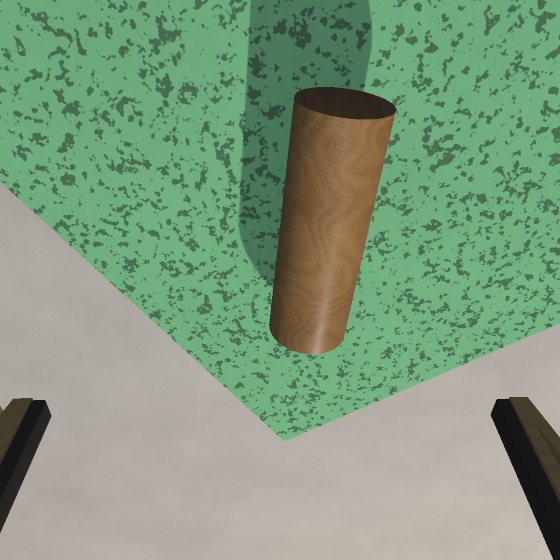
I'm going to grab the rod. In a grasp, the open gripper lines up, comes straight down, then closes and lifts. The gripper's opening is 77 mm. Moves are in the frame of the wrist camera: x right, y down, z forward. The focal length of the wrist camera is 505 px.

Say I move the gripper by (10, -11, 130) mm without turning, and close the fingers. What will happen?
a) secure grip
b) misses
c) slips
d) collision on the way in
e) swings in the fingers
a

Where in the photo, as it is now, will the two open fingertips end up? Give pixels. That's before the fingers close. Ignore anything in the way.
(209, 305) and (388, 305)

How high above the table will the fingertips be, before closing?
18 mm

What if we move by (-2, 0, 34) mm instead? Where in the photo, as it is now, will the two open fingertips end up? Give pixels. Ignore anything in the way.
(105, 371) and (423, 370)

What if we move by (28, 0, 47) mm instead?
(235, 362) and (523, 362)

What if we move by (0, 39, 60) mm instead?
(143, 489) and (406, 488)
